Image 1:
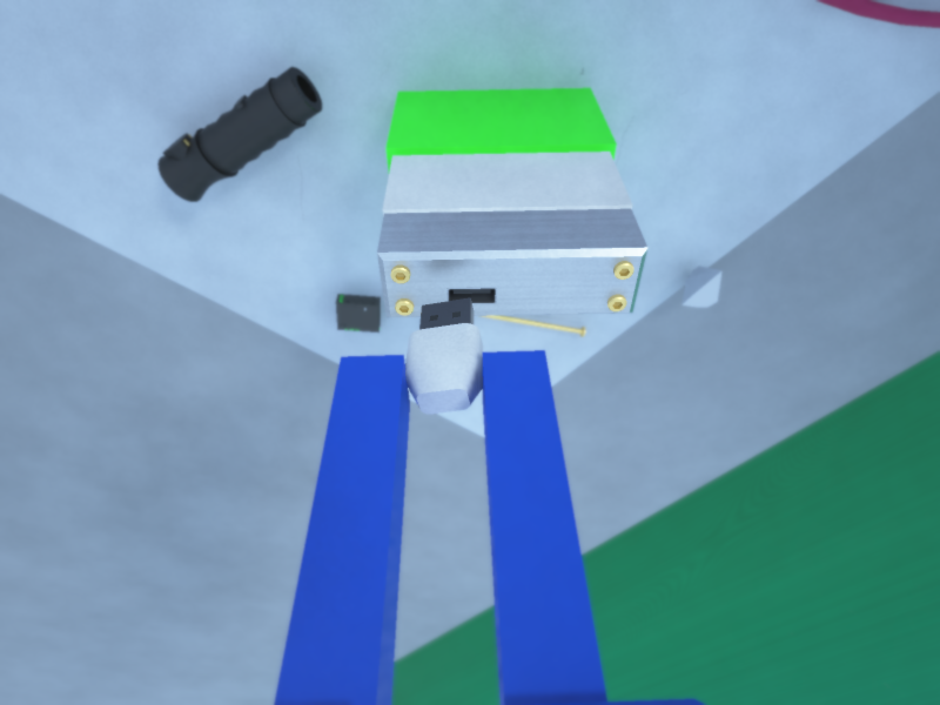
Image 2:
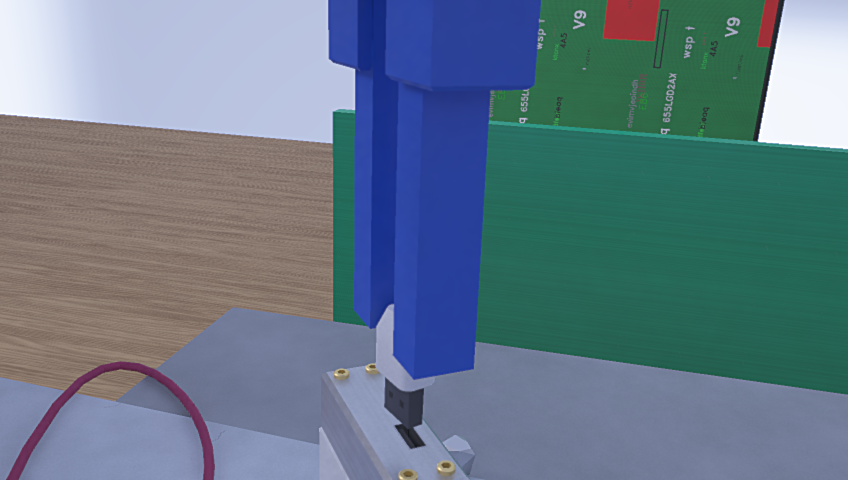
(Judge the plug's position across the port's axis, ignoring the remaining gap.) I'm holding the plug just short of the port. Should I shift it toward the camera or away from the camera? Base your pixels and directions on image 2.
I should shift it away from the camera.
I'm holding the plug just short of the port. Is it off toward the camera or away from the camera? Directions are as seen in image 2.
It's off toward the camera.
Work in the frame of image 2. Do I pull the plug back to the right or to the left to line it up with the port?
right
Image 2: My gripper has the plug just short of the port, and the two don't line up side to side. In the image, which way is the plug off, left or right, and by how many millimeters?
Left, 2.0 mm
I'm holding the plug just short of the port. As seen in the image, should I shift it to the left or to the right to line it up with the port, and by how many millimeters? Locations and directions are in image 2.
To the right, 2.0 mm
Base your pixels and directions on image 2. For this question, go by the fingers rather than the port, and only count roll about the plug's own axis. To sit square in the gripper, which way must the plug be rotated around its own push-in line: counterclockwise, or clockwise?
It must be rotated clockwise, by 10 degrees.
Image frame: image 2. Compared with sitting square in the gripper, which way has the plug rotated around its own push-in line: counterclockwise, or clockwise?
It has rotated counterclockwise, by 10 degrees.
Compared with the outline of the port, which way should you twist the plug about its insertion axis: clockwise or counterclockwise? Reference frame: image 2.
Twist it clockwise.
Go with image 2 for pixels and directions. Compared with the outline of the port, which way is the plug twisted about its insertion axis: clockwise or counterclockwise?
It's twisted counterclockwise.
